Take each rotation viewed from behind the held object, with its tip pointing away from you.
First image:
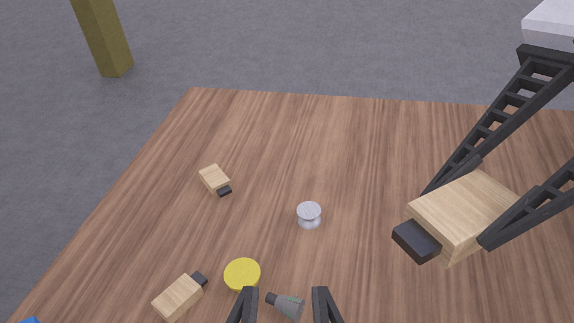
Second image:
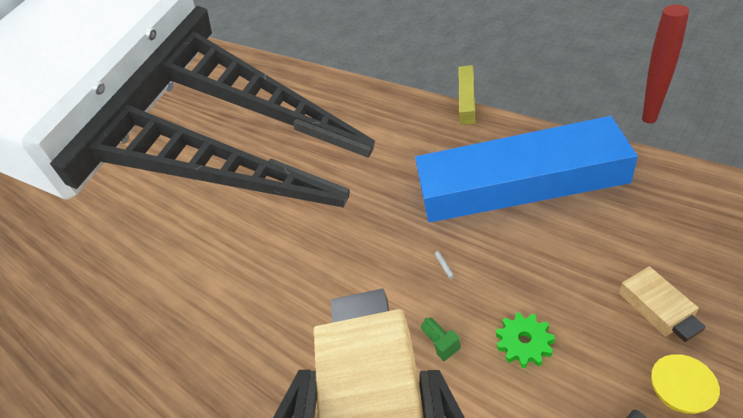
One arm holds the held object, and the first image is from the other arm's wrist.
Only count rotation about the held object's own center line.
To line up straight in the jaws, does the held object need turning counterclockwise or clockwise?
Clockwise
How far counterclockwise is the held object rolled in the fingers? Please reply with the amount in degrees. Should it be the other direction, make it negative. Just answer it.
+11.6
